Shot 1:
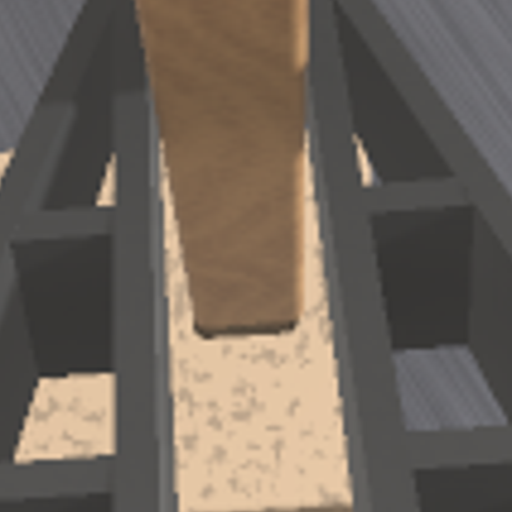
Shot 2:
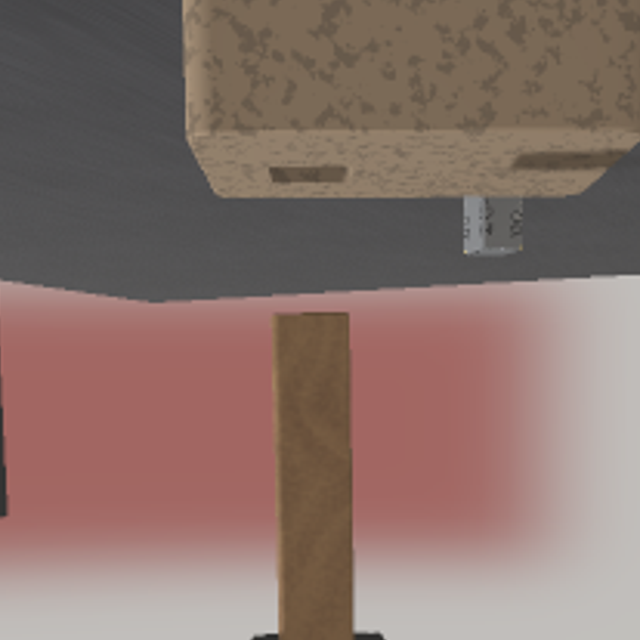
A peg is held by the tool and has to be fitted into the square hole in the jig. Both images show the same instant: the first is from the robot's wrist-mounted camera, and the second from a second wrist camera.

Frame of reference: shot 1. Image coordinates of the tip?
(244, 273)
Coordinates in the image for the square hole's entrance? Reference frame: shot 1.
(242, 285)
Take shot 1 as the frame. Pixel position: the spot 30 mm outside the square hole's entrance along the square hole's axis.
(234, 182)
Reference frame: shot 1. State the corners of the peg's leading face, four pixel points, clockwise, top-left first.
(186, 226), (294, 217), (304, 321), (194, 330)
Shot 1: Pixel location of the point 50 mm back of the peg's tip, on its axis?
(225, 49)
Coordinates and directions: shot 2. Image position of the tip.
(310, 316)
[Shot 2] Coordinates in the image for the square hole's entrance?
(311, 174)
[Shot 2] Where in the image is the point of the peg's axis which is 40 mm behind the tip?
(316, 612)
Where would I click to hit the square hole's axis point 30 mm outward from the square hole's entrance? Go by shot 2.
(314, 399)
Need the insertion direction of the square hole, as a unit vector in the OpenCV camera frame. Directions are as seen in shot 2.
[-0.01, -0.99, -0.14]
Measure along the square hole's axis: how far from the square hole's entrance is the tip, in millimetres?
19.1 mm
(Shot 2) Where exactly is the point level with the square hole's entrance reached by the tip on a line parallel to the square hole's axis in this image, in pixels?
(308, 167)
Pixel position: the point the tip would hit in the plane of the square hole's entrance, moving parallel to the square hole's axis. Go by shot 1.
(248, 330)
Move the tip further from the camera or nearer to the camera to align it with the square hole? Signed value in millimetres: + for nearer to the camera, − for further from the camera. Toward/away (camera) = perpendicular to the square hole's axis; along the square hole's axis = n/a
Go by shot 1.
-4.9
